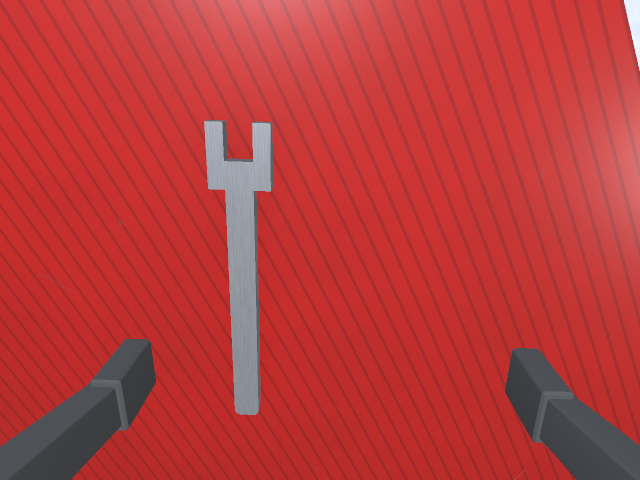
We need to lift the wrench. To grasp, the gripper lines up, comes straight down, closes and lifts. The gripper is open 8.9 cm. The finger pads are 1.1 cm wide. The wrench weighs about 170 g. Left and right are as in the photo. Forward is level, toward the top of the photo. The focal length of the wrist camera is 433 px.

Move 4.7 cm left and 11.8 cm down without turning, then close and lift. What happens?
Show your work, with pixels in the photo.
Open fingertips: (152, 222) and (325, 224)
Their height above the table: 0.5 cm
Way in: clear.
The fingers overlap it by 0.4 cm from their tips.
Width at the pads: 1.3 cm
Once gripped, the pads press on it head-on.
Weight: about 170 g
Center of mass: (243, 269), 2.6 cm horizontally from the middle of where it's gripped
The pads can hold that.
Answer: It's held firmly, and lifts cleanly.

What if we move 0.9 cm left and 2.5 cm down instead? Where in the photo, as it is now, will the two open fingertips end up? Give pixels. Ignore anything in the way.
(157, 312) and (446, 318)

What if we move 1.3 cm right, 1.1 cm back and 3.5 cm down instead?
(236, 327) and (502, 333)

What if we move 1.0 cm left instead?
(117, 360) and (469, 369)

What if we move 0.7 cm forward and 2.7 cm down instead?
(185, 289) and (477, 295)
